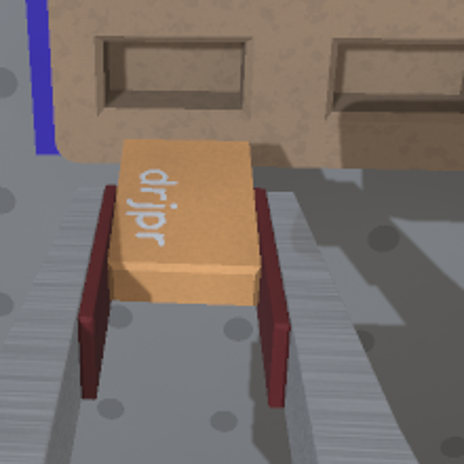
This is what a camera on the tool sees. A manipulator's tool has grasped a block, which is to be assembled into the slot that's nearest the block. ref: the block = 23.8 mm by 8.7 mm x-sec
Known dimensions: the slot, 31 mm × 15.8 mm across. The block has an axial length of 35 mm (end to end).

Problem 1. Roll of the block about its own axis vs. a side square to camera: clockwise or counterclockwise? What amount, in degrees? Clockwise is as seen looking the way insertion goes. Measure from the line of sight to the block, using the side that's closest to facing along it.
0°

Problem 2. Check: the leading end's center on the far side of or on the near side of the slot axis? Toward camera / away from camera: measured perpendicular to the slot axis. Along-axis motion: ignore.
far side

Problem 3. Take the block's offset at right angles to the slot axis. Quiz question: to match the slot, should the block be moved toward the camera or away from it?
Toward it

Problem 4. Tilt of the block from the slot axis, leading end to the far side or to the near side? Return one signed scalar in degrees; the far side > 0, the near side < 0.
-11

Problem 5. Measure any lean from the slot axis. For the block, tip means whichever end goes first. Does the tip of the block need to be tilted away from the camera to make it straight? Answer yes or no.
yes

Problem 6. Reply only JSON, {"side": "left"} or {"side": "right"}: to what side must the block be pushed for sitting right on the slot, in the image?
{"side": "left"}

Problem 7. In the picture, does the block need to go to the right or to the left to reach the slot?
It needs to go to the left.

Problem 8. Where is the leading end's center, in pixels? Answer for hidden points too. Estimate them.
[185, 155]

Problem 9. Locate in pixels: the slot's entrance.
[173, 78]

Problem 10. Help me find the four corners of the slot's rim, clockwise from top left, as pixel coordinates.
[102, 43], [246, 44], [243, 113], [104, 110]

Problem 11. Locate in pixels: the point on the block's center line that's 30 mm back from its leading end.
[183, 265]

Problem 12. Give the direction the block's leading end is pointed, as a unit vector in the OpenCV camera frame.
[0.08, -0.54, 0.84]

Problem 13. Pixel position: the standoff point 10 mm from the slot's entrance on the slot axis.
[172, 95]

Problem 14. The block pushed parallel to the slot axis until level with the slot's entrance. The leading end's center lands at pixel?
[186, 110]

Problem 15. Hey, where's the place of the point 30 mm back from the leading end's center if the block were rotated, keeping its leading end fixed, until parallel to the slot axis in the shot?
[184, 238]
